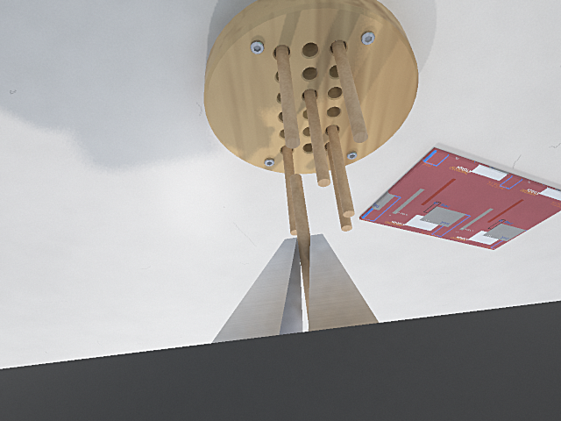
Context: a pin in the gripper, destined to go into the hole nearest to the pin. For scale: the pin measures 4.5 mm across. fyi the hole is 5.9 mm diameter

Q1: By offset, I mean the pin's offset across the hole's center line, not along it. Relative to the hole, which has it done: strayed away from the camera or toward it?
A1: toward
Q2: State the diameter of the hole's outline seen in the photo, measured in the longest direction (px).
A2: 14 px
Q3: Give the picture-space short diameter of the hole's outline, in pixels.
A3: 10 px
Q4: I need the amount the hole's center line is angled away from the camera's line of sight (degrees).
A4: 43°
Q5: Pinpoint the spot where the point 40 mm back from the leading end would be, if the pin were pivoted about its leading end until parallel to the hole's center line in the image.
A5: x=306, y=275
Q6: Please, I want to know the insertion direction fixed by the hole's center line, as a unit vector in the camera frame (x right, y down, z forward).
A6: [-0.07, -0.82, 0.57]
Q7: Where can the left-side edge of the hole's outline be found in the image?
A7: x=278, y=117
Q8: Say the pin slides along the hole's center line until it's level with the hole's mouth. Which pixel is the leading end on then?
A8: x=288, y=112
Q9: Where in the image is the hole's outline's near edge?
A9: x=284, y=111
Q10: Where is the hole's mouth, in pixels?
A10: x=285, y=116
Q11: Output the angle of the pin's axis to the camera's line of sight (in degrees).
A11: 51°
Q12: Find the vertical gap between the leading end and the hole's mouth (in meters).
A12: 0.036 m
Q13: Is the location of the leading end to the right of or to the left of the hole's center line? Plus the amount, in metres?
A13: Right, 0.001 m
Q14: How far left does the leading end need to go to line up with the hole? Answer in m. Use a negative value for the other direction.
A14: 0.001
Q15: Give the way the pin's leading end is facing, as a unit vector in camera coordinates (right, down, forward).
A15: [-0.09, -0.82, 0.57]
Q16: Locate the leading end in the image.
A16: x=295, y=177
